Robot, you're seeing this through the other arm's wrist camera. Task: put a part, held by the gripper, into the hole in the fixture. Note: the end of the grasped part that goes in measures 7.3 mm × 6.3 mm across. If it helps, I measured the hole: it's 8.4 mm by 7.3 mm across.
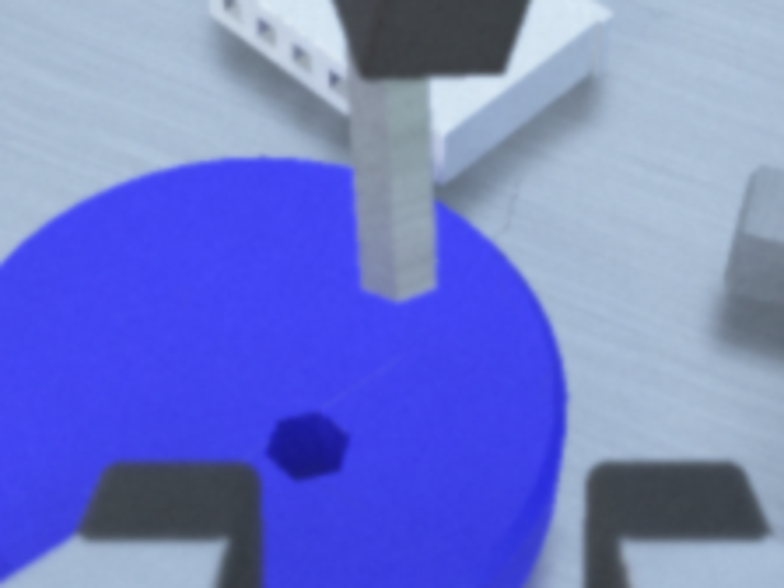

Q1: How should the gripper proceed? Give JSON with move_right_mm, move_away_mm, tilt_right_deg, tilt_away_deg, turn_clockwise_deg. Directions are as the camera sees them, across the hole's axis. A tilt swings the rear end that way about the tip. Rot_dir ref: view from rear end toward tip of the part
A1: {"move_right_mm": -8.2, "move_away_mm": -0.3, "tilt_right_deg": 3, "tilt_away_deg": -10, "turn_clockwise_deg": 12}
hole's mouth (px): [308, 444]
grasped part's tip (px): [399, 274]
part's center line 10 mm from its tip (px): [394, 182]
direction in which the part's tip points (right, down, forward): [0.03, 0.75, 0.66]
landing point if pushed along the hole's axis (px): [394, 441]
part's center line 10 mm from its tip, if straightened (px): [401, 197]
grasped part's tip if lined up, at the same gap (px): [302, 277]
